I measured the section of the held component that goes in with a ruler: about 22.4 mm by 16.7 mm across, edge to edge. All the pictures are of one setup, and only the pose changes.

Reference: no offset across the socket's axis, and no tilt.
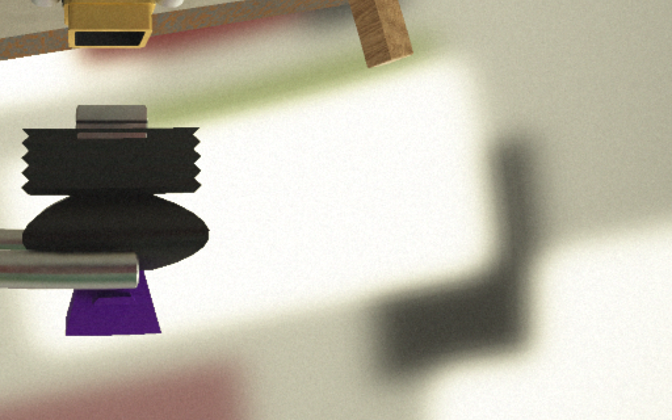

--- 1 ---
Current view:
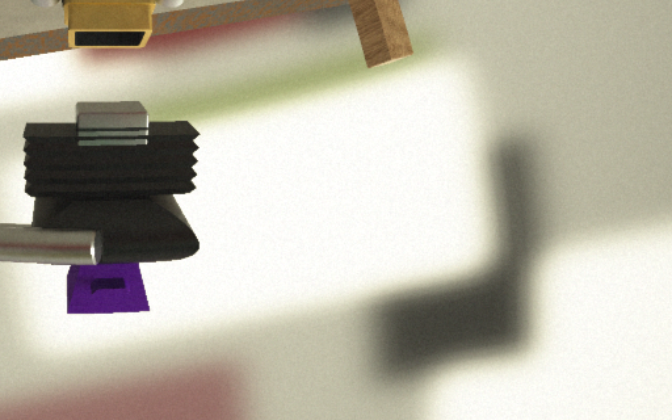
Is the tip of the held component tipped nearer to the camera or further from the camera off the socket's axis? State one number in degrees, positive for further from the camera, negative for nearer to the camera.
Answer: -21

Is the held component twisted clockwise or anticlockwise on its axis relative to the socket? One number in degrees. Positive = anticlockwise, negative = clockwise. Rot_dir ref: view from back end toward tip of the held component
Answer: -1

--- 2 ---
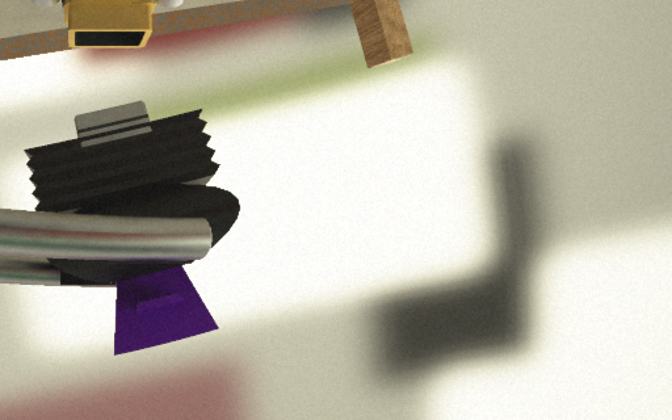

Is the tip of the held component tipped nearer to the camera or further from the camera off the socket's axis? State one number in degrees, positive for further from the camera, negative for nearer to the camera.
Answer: 12

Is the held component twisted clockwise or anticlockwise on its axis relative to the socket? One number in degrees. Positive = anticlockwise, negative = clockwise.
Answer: 3

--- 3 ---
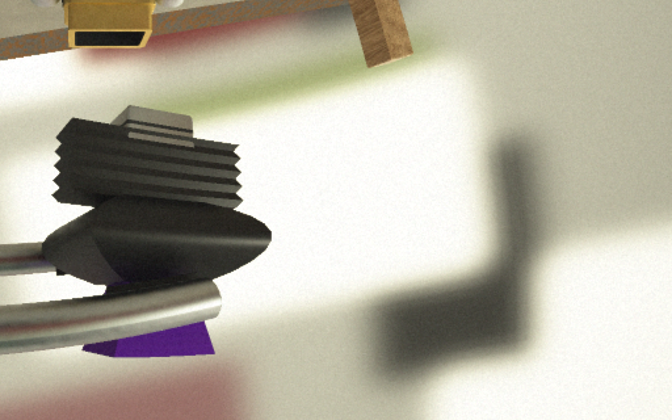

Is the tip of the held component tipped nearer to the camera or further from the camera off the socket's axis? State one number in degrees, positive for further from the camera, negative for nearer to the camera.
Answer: 16

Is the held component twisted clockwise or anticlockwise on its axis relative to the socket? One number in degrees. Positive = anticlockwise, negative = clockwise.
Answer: -17

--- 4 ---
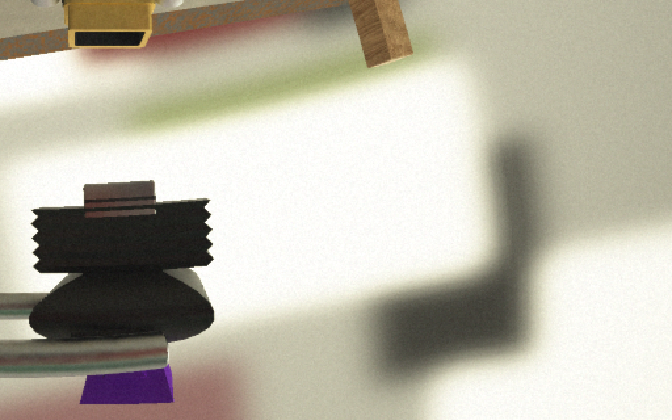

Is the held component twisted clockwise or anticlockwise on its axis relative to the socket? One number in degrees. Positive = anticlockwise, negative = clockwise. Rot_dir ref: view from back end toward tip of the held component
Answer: 10

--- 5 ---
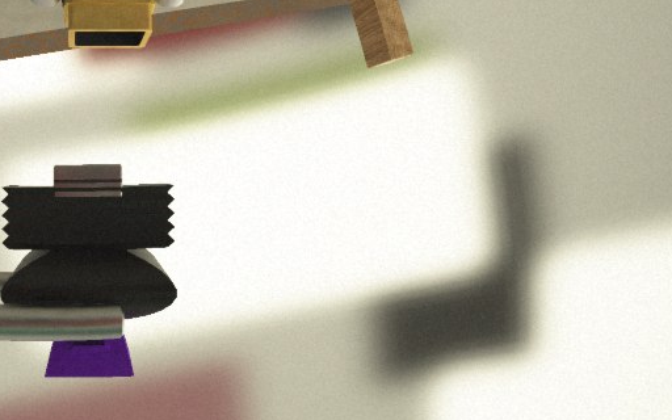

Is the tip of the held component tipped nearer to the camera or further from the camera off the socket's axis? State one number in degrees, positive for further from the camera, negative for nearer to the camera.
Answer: -2

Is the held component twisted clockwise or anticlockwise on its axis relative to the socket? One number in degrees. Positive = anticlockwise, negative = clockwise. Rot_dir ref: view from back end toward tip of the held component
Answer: 2

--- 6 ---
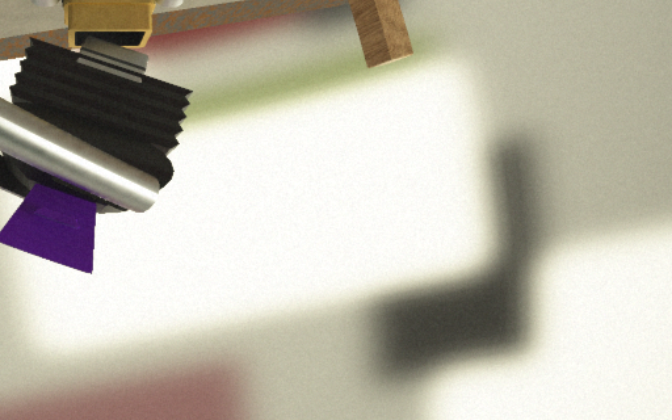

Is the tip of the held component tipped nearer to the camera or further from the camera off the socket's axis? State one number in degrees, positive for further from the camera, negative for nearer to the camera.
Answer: 12

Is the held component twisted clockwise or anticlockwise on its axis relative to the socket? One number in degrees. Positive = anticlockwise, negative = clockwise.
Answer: -1

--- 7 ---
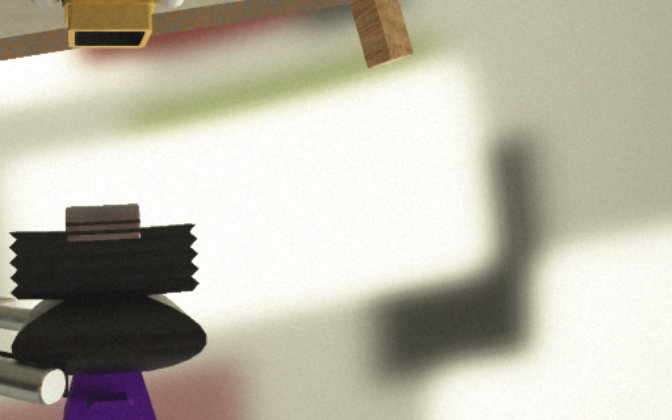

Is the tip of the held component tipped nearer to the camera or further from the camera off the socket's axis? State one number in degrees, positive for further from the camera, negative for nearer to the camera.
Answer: 4

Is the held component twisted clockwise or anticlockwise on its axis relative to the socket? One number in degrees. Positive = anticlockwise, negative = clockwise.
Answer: 1
